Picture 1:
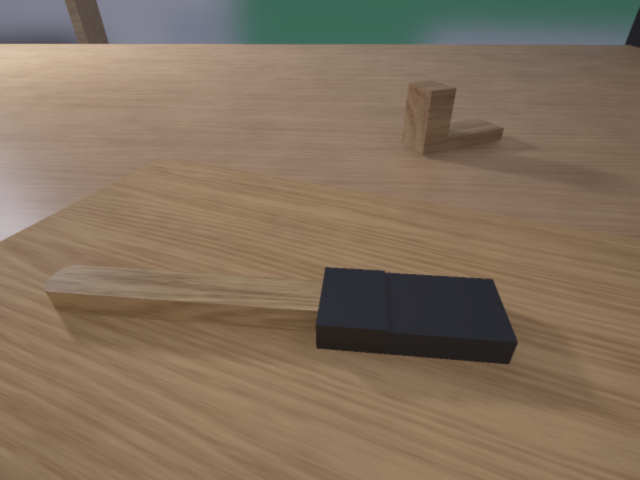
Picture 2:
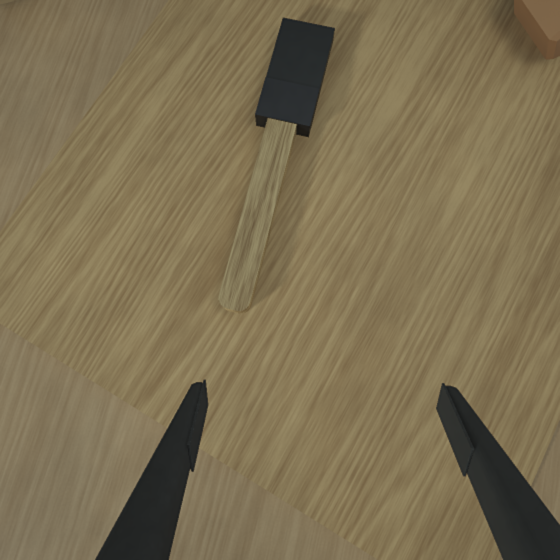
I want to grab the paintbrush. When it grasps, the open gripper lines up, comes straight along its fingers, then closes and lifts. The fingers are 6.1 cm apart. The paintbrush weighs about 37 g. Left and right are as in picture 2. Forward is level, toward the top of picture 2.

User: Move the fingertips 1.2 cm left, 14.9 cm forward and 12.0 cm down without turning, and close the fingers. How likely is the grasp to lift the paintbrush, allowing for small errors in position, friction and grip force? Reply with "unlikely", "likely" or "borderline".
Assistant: borderline
